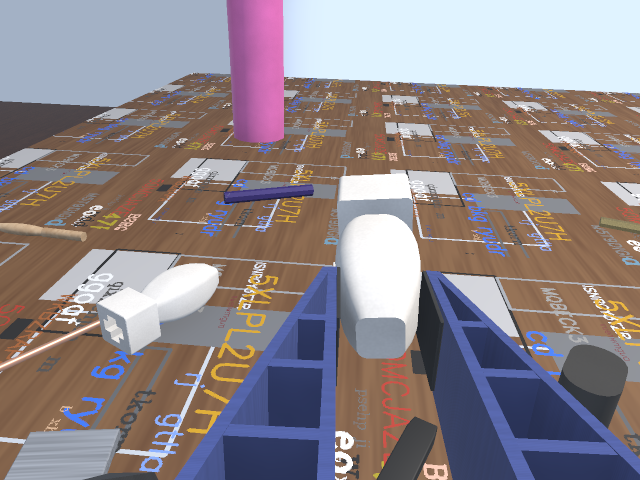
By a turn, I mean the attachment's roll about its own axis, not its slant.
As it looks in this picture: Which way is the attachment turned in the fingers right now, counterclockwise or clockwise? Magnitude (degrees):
counterclockwise, 5.9 degrees

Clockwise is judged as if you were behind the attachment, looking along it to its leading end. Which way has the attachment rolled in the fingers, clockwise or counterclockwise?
counterclockwise
